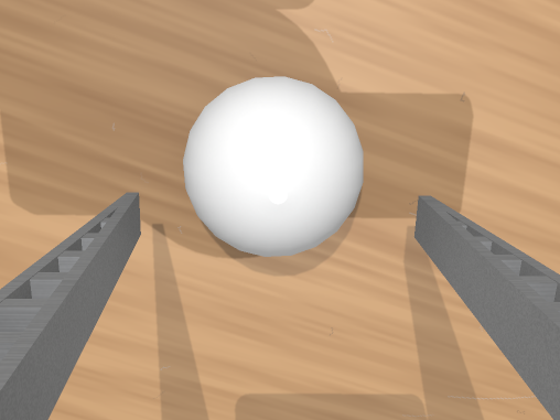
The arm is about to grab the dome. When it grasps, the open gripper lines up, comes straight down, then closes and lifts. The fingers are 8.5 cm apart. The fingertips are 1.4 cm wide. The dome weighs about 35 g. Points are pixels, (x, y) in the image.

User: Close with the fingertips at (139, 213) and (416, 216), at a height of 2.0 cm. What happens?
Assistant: It slips out of the fingers as they lift.
